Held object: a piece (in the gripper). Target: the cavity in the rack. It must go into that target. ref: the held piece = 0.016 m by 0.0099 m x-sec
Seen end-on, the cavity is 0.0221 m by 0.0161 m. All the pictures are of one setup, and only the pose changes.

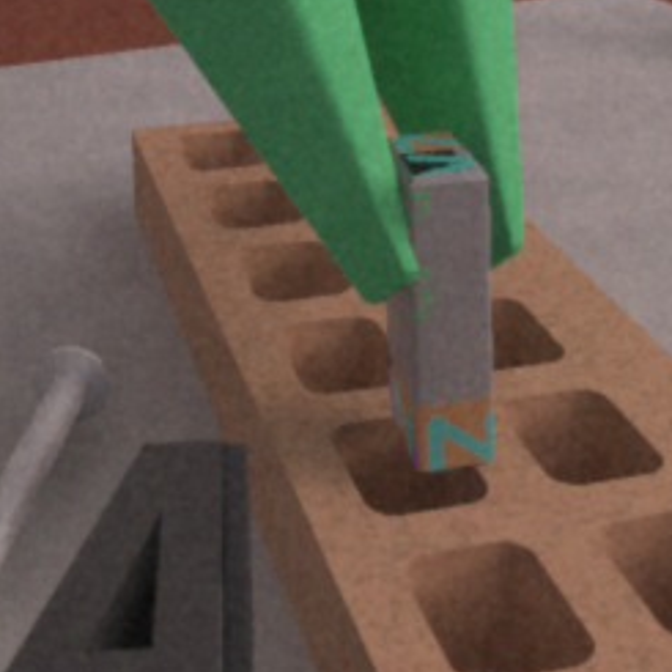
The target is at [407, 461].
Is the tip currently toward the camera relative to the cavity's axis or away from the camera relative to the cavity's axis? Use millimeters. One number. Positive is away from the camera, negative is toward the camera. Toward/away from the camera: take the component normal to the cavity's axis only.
1
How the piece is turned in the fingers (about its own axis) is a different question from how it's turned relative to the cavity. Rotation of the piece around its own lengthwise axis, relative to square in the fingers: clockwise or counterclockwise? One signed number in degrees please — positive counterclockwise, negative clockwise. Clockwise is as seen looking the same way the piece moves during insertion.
-17
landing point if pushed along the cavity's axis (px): [440, 457]
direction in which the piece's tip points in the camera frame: [0.05, 0.96, 0.26]

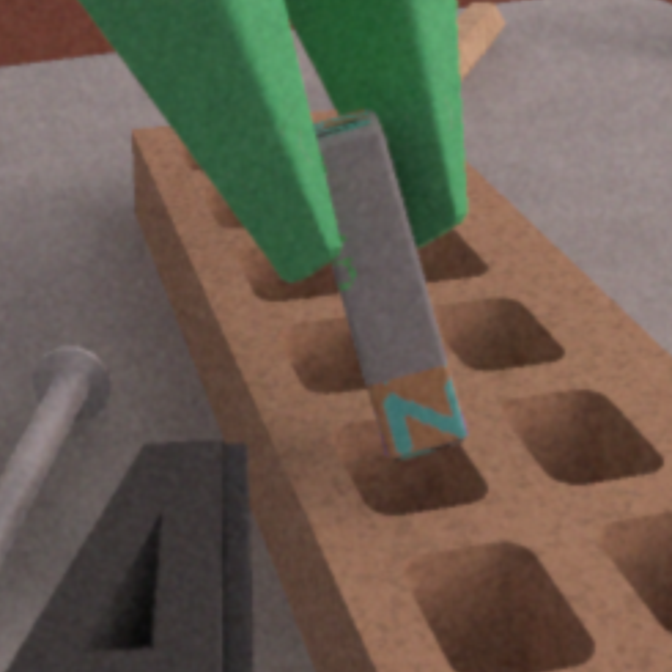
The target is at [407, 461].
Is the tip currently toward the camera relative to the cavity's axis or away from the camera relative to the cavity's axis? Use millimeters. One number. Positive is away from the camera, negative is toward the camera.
-7
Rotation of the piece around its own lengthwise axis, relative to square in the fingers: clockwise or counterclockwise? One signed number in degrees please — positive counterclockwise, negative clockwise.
-31
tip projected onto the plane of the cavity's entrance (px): [423, 492]
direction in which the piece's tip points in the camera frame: [0.27, 0.96, 0.07]

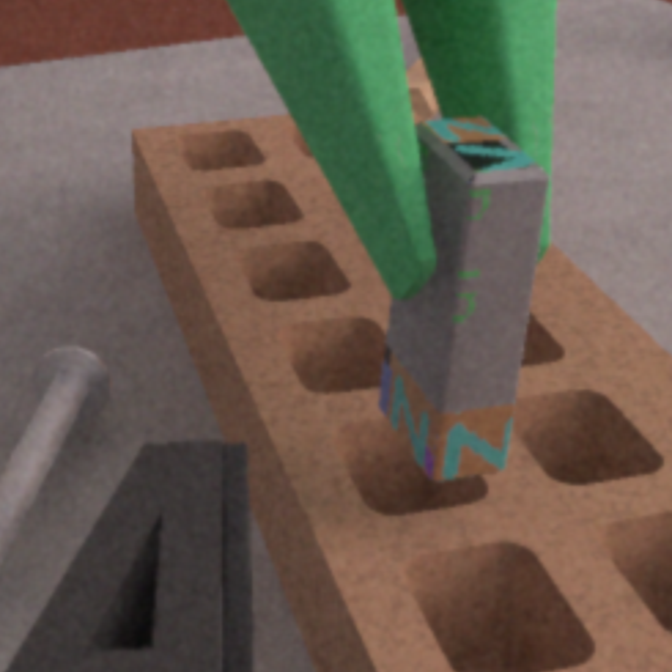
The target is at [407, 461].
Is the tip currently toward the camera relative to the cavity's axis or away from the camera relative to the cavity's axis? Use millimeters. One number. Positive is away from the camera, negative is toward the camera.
-10
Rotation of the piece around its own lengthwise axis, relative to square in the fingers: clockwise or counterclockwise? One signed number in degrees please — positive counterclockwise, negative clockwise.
6
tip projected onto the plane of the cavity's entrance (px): [438, 506]
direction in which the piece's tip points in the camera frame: [-0.08, 0.94, 0.33]

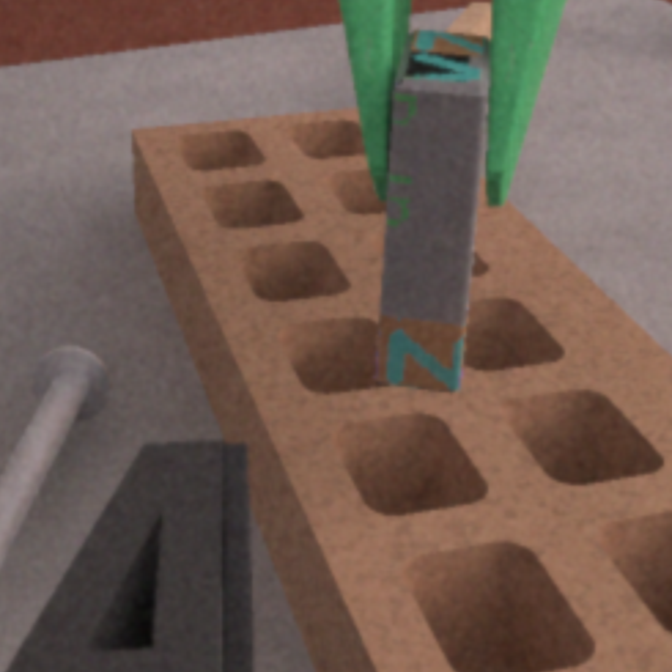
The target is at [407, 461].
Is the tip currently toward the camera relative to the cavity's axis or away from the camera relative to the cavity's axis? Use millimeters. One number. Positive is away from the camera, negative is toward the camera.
-6
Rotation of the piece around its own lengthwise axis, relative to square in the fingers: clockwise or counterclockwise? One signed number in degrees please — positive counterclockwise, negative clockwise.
0
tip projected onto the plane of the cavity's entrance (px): [420, 490]
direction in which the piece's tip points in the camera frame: [-0.04, 0.93, 0.37]

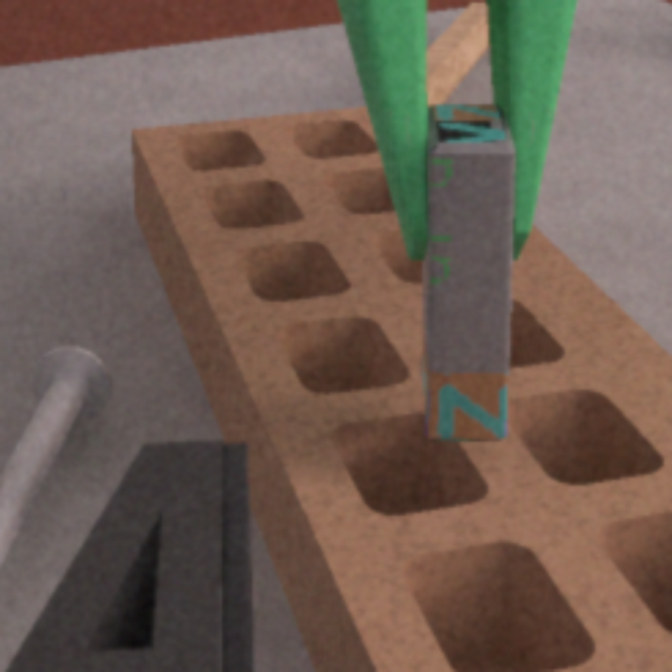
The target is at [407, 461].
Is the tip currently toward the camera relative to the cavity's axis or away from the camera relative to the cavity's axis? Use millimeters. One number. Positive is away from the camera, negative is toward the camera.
2
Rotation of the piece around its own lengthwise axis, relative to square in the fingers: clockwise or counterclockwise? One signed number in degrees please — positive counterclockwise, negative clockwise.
0
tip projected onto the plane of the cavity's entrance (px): [461, 453]
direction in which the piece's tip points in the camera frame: [0.01, 0.96, 0.27]

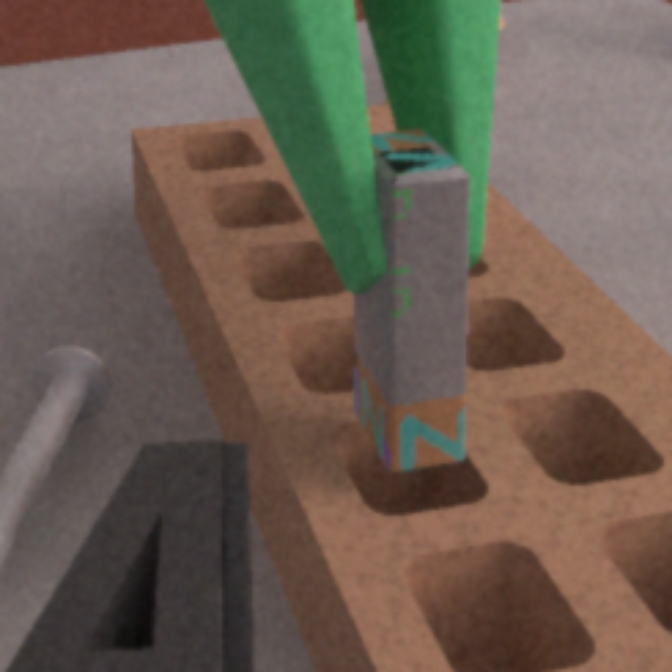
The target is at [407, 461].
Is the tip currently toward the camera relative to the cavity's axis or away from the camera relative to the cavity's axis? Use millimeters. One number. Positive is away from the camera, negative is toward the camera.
0
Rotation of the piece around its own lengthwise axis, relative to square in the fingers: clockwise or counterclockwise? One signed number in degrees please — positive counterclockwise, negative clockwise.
0
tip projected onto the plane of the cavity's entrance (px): [407, 461]
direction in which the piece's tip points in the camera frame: [0.01, 0.96, 0.27]

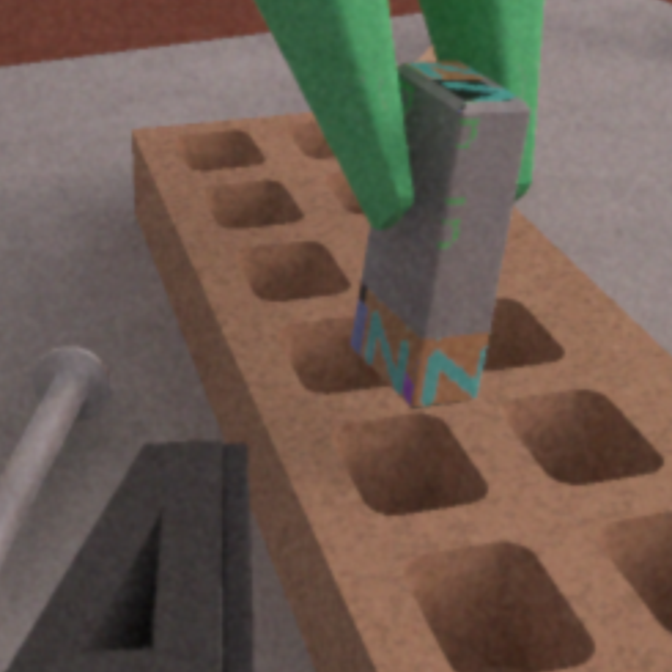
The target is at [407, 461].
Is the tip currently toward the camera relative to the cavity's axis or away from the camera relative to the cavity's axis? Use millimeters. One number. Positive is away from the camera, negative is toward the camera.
-1
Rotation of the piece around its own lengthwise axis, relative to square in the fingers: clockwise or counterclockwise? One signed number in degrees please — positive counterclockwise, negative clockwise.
11
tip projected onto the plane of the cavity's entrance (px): [410, 465]
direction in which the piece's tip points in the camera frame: [-0.13, 0.95, 0.27]

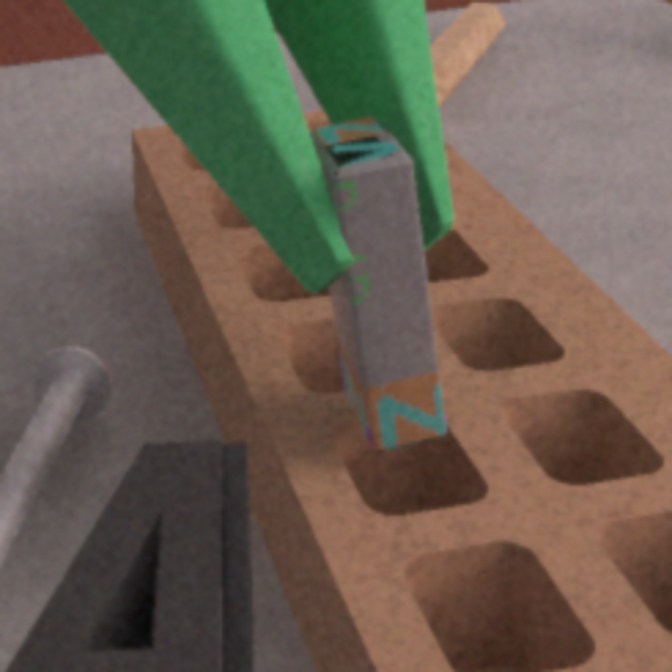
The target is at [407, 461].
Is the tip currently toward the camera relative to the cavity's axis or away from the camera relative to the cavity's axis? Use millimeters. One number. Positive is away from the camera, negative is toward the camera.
5
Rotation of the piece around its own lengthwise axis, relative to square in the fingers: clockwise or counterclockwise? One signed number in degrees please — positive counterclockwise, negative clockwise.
-16
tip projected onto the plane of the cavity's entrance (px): [394, 438]
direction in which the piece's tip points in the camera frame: [0.14, 0.95, 0.29]
